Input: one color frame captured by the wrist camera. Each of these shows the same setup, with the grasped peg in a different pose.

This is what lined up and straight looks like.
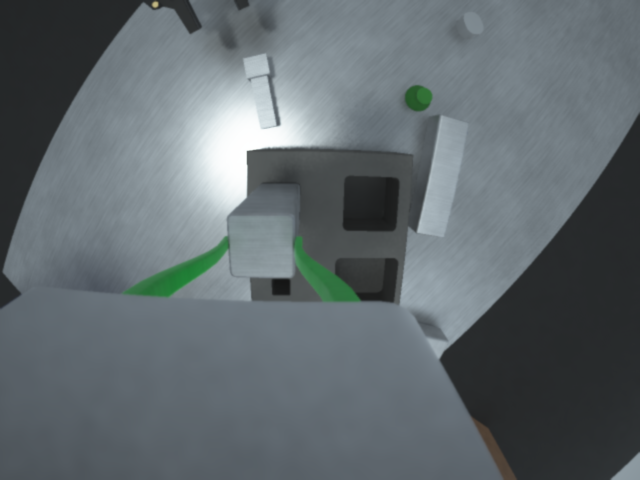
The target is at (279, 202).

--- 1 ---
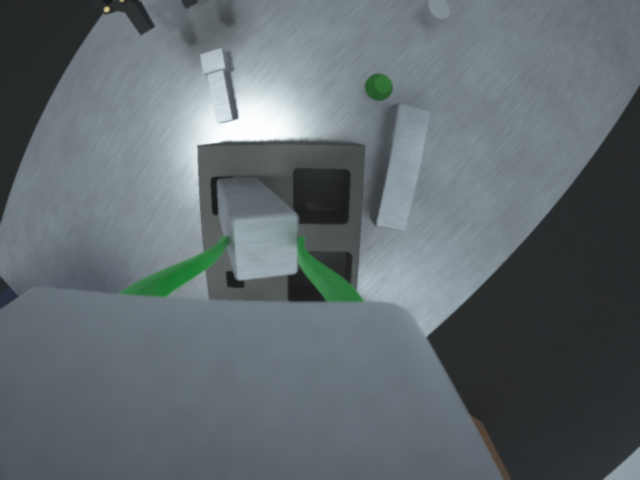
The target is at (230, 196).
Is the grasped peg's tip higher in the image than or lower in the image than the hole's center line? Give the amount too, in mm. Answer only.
0.1 mm higher
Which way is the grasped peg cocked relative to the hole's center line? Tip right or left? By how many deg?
19 degrees left
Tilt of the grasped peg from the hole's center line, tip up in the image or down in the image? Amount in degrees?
2 degrees up
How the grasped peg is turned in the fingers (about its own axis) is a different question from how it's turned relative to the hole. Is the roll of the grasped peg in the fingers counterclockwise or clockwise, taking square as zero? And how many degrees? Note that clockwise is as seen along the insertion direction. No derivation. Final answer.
0 degrees
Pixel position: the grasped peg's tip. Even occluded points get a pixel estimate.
(237, 197)

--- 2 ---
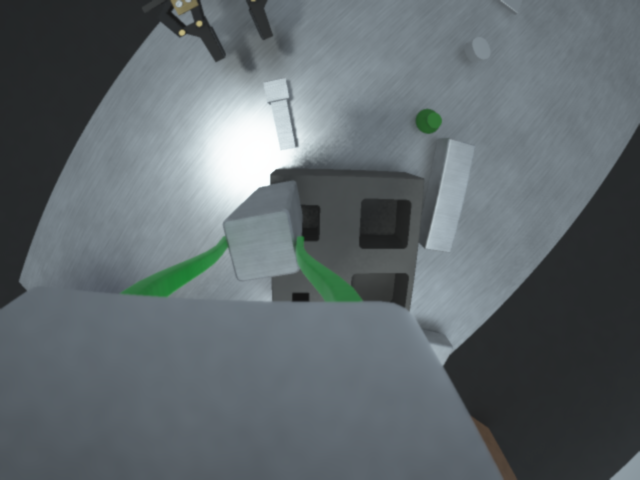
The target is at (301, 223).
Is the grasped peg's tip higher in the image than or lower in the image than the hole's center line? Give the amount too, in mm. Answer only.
22.0 mm higher
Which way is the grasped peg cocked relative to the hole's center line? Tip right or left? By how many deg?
0 degrees
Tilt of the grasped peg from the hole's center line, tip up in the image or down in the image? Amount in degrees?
0 degrees
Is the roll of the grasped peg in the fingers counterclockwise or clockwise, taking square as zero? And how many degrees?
11 degrees counterclockwise
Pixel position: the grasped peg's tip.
(279, 203)
